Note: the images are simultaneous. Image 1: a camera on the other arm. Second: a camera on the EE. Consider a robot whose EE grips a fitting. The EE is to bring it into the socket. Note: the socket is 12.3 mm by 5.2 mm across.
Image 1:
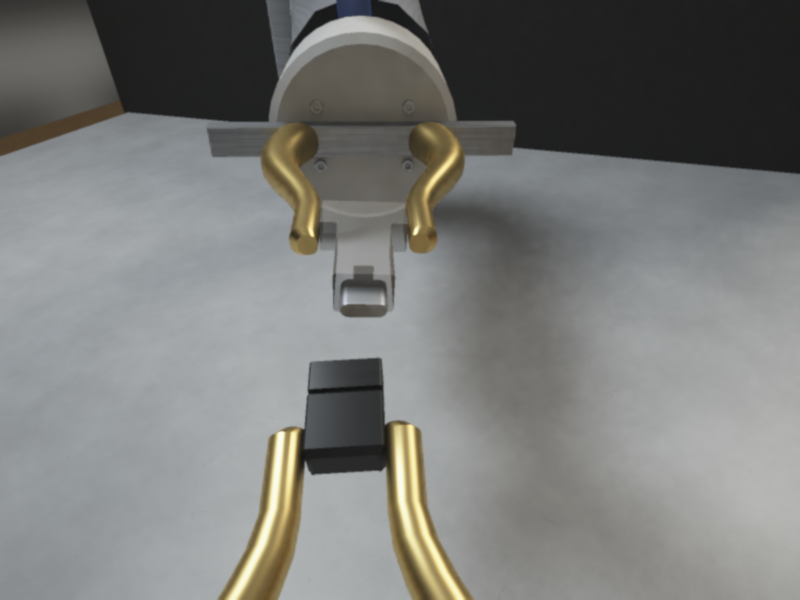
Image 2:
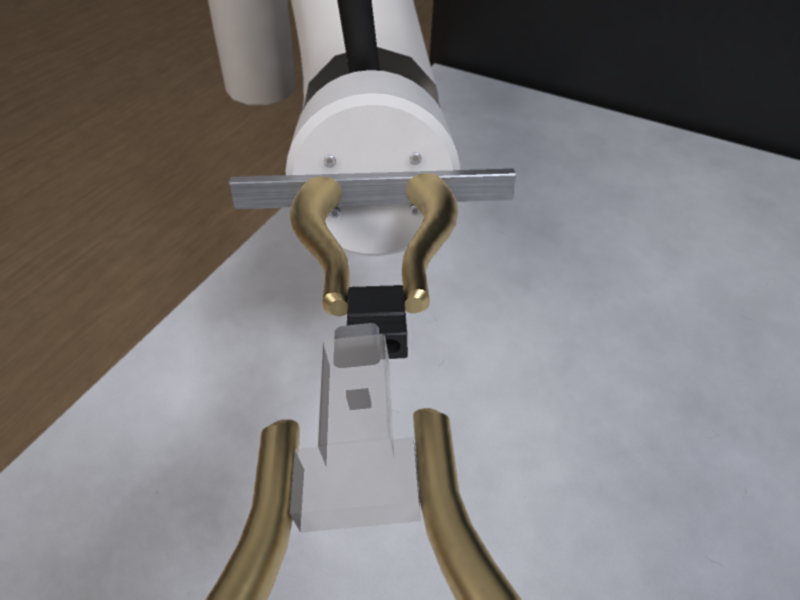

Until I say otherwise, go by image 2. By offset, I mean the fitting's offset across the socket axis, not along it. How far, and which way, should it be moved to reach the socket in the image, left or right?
5.3 mm right

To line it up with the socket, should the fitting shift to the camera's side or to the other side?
the other side

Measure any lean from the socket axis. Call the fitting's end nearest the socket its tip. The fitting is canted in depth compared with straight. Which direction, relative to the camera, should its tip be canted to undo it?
Away from the camera

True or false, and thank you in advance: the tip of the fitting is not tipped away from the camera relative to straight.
True

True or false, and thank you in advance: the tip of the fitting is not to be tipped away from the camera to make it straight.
False

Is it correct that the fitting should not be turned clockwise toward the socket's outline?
No

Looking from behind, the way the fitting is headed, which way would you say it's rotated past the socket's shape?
Counterclockwise.

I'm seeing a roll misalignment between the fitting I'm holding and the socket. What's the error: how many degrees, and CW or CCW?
5° CCW
